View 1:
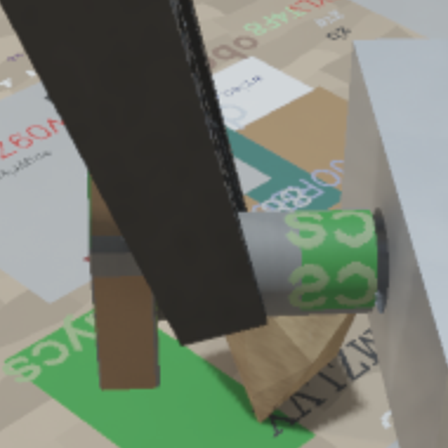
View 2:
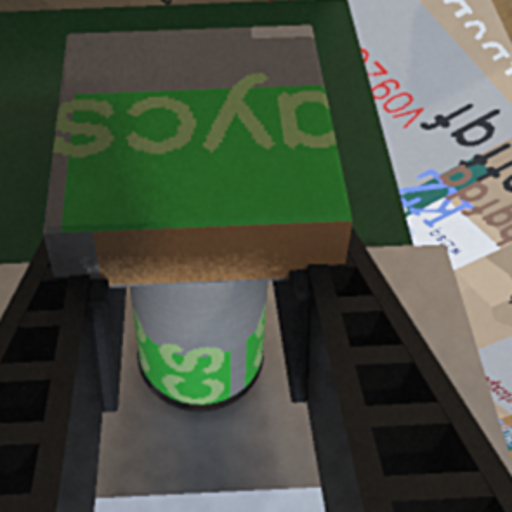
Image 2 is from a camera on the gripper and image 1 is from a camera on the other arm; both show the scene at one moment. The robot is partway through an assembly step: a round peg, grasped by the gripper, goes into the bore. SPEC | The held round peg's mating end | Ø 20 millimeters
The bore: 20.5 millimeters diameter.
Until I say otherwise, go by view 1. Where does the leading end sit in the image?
(368, 260)
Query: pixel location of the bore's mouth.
(379, 260)
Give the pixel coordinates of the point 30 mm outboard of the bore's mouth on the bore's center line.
(223, 266)
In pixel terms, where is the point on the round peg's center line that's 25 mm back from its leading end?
(238, 265)
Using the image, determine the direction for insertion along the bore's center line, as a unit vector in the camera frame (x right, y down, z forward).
[0.99, -0.06, 0.15]
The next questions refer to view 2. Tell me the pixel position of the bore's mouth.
(200, 350)
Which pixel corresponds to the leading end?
(200, 344)
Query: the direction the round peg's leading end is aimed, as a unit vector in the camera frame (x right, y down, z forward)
[0.01, 0.72, 0.69]
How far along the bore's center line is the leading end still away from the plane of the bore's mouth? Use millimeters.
2.0 mm
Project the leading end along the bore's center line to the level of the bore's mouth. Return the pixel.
(201, 350)
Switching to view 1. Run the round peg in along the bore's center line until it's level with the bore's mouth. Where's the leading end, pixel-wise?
(379, 260)
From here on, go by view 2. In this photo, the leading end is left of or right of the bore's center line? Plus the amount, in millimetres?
0.1 mm right
